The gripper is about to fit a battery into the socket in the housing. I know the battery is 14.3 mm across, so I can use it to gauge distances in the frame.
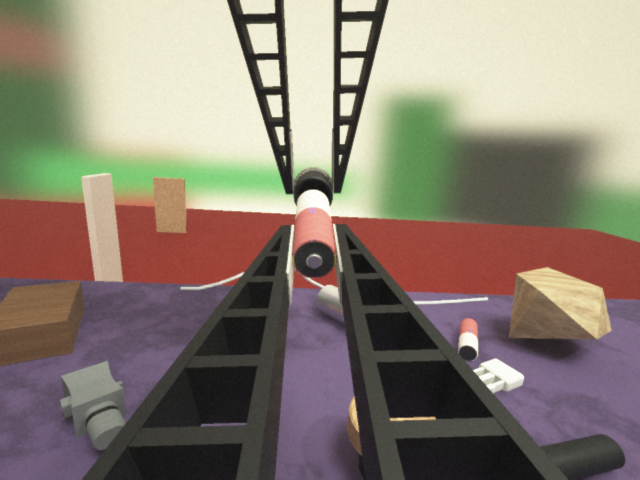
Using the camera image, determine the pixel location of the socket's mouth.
(313, 197)
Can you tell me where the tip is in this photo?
(312, 205)
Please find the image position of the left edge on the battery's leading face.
(296, 205)
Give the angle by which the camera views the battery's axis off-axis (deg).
20°
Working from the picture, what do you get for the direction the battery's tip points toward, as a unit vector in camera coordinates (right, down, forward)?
[-0.02, -0.46, 0.89]
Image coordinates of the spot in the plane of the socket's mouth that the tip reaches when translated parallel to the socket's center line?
(313, 191)
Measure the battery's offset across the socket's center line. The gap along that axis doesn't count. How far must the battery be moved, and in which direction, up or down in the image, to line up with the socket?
2.9 mm down
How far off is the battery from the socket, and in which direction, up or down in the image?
2.9 mm up
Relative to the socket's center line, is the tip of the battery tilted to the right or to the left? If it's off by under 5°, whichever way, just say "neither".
neither
